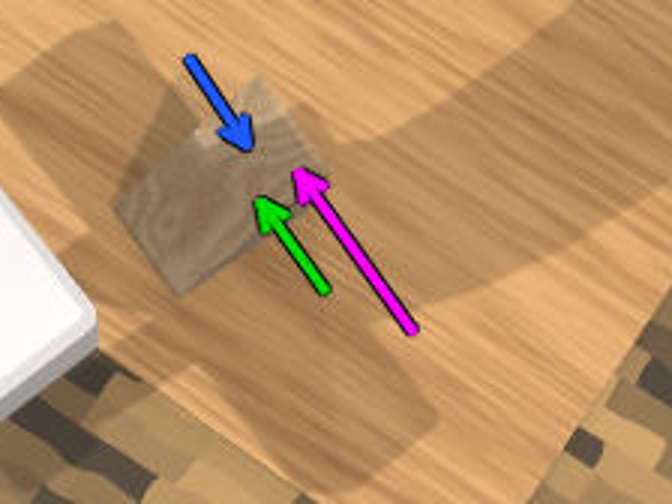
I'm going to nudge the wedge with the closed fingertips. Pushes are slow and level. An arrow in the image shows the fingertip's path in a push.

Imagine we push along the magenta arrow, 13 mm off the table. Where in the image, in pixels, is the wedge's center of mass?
(237, 181)

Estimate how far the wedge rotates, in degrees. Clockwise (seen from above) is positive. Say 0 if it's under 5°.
-28
